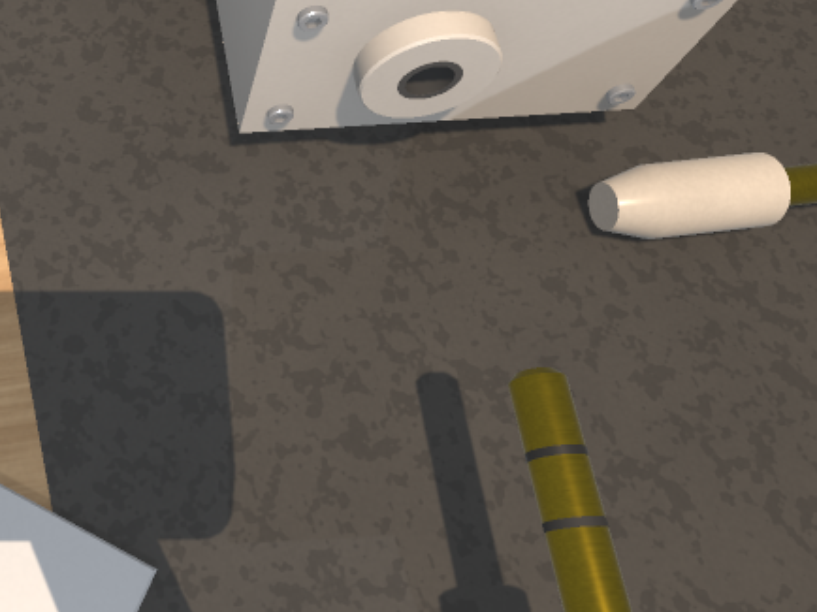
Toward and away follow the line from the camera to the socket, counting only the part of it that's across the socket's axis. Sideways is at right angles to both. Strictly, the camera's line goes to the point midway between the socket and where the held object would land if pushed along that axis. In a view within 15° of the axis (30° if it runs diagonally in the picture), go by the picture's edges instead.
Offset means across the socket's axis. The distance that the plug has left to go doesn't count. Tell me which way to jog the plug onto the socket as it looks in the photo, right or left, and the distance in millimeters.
Left, 2.0 millimeters
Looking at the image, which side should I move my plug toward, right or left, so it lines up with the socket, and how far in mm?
Left, 2.0 mm
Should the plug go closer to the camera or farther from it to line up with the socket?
Farther
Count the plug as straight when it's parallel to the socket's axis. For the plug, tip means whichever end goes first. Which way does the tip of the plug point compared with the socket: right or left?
Right
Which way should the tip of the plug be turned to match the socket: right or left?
Left
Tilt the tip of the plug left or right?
Left
